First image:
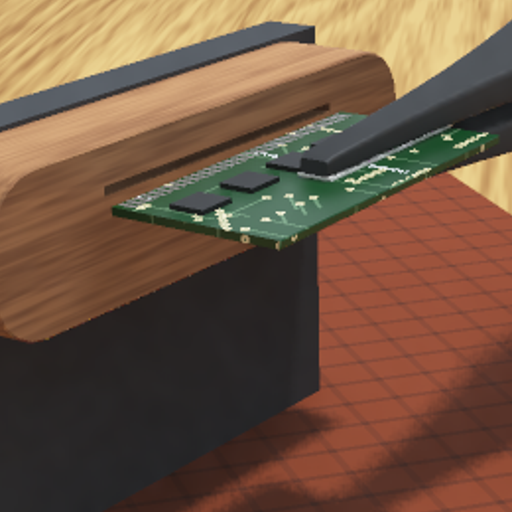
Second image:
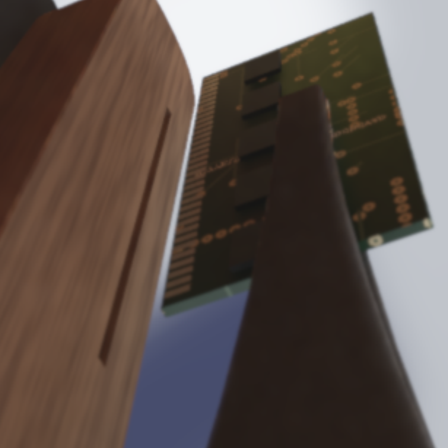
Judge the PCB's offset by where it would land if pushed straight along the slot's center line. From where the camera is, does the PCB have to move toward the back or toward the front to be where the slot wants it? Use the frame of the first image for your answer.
back
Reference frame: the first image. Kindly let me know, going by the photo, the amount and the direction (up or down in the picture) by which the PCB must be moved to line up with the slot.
Up, 2.2 mm
